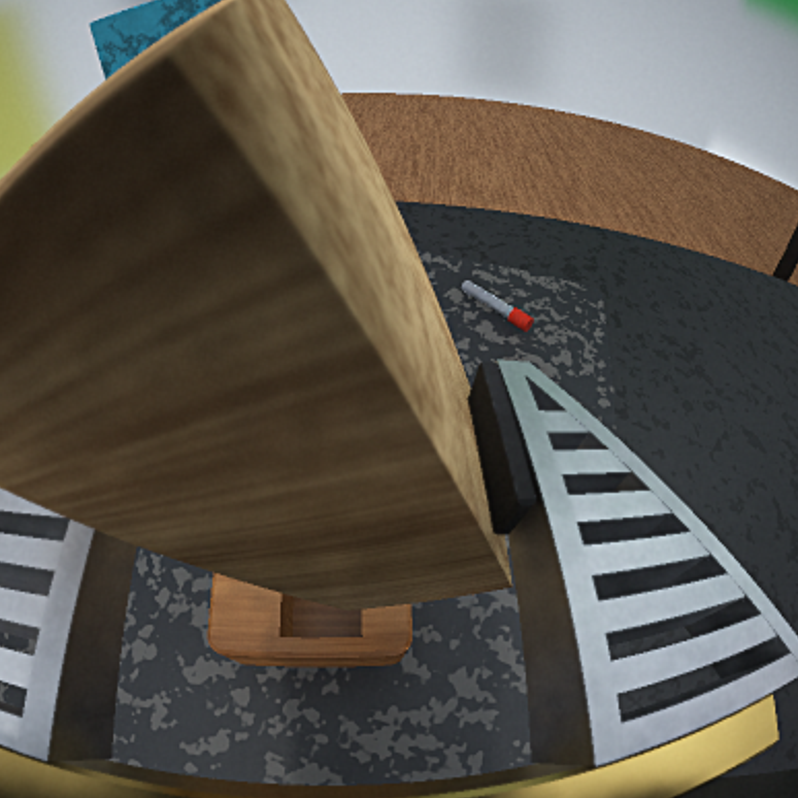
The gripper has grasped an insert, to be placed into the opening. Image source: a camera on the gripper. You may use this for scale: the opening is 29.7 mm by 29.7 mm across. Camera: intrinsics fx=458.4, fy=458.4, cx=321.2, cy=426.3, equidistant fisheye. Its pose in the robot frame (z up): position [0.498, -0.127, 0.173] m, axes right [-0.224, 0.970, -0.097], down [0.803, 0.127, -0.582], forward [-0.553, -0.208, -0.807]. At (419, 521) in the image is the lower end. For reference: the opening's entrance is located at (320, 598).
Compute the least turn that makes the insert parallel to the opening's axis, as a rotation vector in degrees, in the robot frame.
[-19, -10, 0]

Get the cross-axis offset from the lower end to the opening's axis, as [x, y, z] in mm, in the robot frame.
[-3.5, -28.1, 0.0]

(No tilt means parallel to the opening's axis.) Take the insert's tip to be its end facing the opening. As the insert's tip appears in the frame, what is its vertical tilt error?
Tip tilted up

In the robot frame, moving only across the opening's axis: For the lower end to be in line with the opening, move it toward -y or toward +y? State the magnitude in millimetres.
-y, 28 mm

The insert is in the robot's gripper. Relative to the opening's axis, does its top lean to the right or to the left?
left

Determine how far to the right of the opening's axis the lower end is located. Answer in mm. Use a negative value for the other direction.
27

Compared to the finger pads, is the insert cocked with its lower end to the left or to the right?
right

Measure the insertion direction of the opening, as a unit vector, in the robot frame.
[0.00, 0.00, -1.00]

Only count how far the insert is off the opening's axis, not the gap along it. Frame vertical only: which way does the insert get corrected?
Toward the top

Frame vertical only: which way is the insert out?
Toward the bottom
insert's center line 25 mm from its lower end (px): (369, 470)

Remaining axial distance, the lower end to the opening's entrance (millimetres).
Can't tell exactly at this size: roughly 79 to 97 mm. A closer look would settle it.
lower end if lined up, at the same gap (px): (275, 481)
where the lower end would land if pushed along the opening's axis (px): (395, 621)
